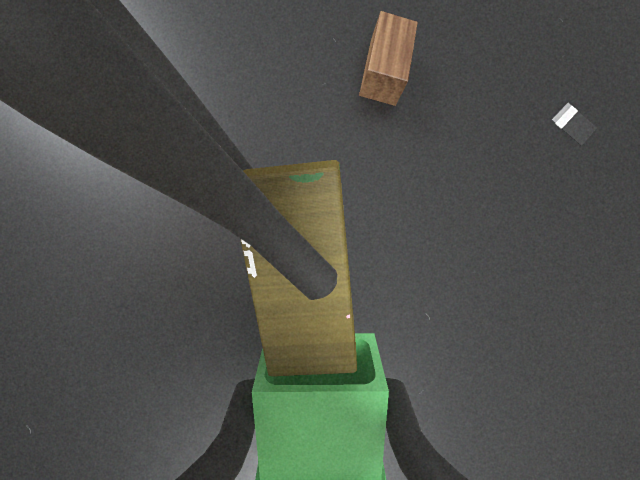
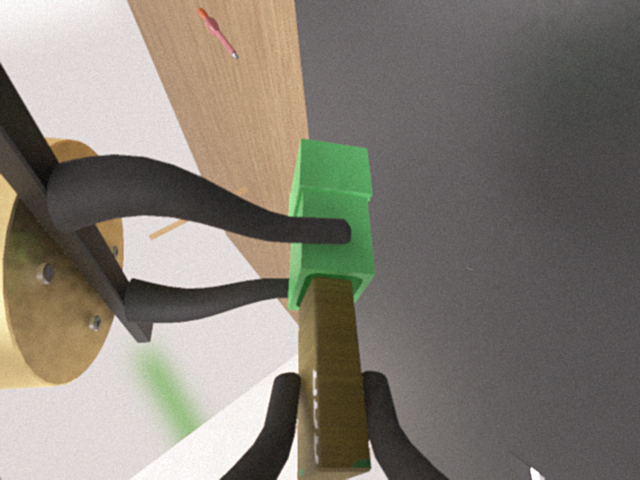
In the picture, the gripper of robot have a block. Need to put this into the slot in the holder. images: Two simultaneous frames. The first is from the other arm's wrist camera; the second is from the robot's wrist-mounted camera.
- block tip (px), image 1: (314, 359)
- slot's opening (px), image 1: (320, 359)
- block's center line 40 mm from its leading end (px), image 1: (292, 206)
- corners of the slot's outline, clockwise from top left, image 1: (272, 338), (367, 338), (378, 384), (262, 385)
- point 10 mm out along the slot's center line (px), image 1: (320, 326)
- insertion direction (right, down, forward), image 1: [0.00, 0.94, 0.35]
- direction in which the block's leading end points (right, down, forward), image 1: [0.11, 0.93, 0.34]
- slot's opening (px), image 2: (327, 294)
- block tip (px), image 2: (323, 295)
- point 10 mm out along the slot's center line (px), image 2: (327, 323)
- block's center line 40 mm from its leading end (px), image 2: (329, 437)
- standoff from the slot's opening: 0.0013 m
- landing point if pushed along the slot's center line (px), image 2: (323, 291)
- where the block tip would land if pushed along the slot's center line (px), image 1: (314, 363)
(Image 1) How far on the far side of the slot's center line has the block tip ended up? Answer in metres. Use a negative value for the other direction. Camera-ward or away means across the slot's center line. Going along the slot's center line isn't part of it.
-0.0015
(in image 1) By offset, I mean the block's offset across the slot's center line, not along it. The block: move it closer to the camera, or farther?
Farther
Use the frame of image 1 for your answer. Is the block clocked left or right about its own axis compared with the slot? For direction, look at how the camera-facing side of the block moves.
left
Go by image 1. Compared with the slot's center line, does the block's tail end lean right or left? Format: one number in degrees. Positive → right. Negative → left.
-6
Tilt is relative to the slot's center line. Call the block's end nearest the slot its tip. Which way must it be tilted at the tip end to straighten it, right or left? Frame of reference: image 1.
left
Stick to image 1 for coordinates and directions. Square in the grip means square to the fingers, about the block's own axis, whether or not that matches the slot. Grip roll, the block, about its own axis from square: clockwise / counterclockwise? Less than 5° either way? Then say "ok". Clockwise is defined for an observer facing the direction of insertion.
clockwise
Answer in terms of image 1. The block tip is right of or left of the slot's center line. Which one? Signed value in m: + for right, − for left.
-0.0016
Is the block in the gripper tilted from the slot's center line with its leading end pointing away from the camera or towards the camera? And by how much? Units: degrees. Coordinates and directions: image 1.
0°
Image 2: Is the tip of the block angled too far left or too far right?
Too far left
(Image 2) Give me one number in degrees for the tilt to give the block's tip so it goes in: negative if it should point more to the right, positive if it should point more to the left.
-2°
